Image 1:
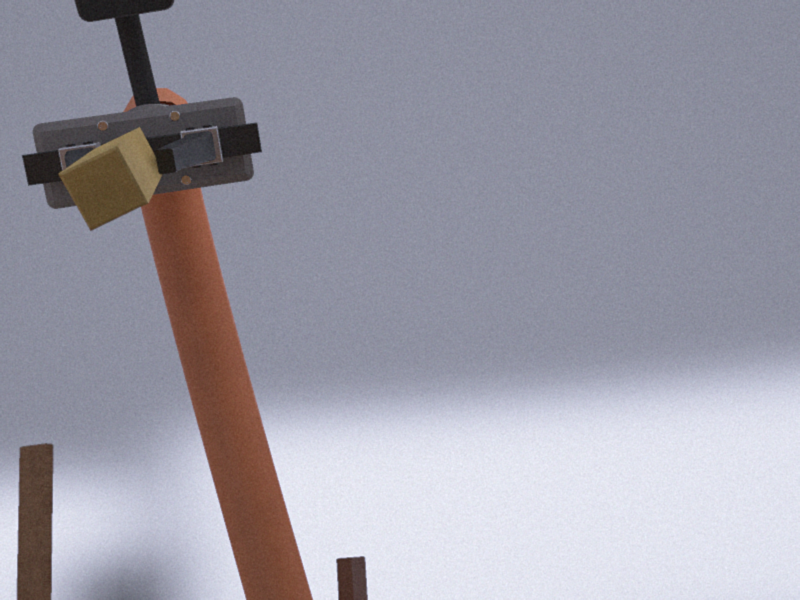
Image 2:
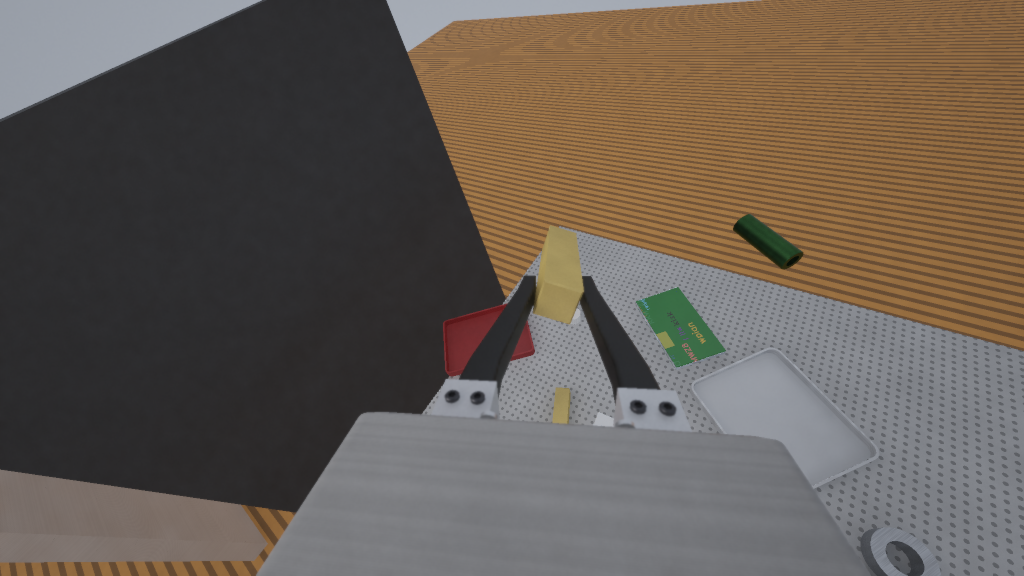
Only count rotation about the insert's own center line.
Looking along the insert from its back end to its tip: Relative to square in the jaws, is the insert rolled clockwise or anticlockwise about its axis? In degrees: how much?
18° clockwise
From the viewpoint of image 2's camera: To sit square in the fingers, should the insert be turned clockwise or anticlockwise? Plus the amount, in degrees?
18° anticlockwise
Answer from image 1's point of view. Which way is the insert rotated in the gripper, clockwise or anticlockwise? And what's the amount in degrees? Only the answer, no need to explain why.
18° anticlockwise
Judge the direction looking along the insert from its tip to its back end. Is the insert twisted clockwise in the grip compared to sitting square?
no
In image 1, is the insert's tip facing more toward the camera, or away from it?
toward
